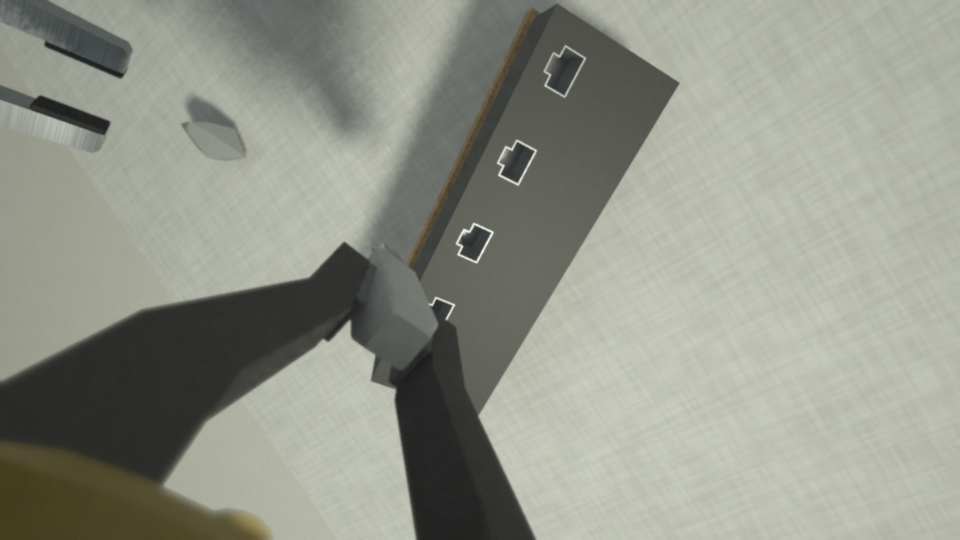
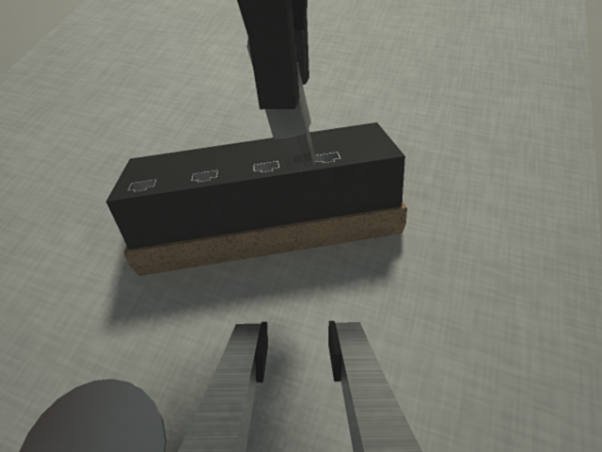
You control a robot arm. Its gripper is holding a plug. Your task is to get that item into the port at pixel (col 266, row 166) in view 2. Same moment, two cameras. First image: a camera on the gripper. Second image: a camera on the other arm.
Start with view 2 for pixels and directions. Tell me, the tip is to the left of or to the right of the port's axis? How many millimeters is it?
16 mm right
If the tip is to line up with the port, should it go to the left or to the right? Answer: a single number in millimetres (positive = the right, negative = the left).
-16
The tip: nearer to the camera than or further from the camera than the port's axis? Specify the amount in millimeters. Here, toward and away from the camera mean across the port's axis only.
27 mm nearer
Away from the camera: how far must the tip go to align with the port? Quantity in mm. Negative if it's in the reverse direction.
27
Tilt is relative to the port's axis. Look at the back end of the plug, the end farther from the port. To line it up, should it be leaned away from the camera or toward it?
Toward it
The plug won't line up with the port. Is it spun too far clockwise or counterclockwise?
It's spun 16° too far clockwise.
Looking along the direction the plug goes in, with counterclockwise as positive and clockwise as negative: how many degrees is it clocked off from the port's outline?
-16°
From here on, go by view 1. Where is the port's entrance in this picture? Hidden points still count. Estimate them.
(475, 243)
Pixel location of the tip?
(379, 262)
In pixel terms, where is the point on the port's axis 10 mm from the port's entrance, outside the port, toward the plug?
(478, 253)
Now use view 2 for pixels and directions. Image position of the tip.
(301, 165)
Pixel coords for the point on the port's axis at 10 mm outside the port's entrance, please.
(263, 147)
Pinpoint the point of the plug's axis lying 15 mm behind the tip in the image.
(293, 131)
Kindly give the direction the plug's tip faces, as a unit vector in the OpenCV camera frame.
[0.24, 0.84, 0.49]
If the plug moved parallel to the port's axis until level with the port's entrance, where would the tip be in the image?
(304, 188)
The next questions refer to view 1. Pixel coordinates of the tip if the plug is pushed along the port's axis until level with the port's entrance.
(382, 250)
